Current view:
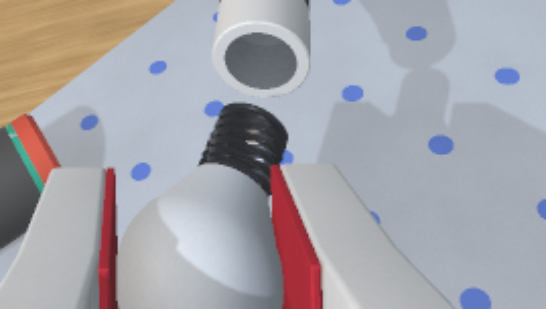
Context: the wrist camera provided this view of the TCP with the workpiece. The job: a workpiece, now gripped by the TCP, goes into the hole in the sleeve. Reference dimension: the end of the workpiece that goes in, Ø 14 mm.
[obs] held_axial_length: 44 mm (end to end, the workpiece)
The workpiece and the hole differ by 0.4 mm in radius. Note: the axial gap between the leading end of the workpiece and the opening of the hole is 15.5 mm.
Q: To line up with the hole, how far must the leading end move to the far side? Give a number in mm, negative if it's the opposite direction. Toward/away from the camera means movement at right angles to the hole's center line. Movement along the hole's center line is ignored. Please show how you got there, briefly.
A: Leading end at [254, 125], hole at [260, 61]
Gap along the axis ≈ 15.5 mm
Pushed straight in, it lands at [258, 69]
Its miss has a component of 8.3 px to the far side
Scale that way ≈ 3.75 px/mm
Offset = 8.3 / 3.75 = 2.2 mm
So: -2.2
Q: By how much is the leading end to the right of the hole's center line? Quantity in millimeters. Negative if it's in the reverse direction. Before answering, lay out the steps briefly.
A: Leading end at [254, 125], hole at [260, 61]
Gap along the axis ≈ 15.5 mm
Pushed straight in, it lands at [258, 69]
Its miss has a component of 1.8 px left
Scale that way ≈ 4.92 px/mm
Offset = 1.8 / 4.92 = 0.4 mm
So: -0.4
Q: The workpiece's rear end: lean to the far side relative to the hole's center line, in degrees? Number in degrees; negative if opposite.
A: 12
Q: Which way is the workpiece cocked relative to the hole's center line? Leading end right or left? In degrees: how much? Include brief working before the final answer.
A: Leading end at [254, 125]
30 mm back along its center line: [199, 273]
If it were straight, that would be at [244, 265]
The difference has a component of 45.0 px left
At about 6.29 px/mm, that's 45.0 / 6.29 = 7.2 mm
Its rear end leans asin(7.2 / 30) = 14° that way, so its leading end points right
So: 14° right
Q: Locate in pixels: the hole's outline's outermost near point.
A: [262, 33]
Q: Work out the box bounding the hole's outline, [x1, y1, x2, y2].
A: [224, 32, 297, 89]
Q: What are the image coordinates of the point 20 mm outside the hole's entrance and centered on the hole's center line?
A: [255, 134]
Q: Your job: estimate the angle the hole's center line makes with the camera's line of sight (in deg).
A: 41
